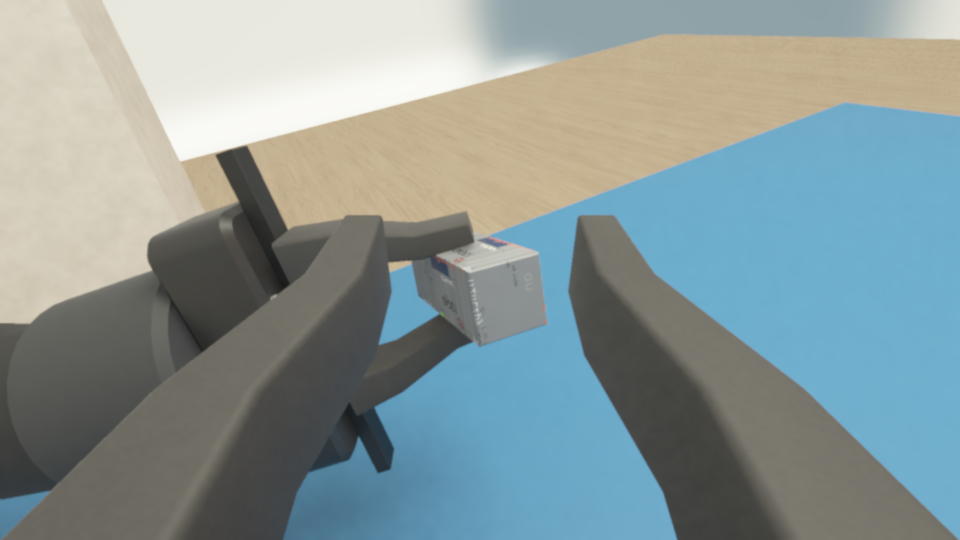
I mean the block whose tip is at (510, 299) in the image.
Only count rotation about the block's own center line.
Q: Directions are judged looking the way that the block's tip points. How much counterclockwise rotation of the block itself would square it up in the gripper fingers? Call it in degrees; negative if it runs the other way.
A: -10.6
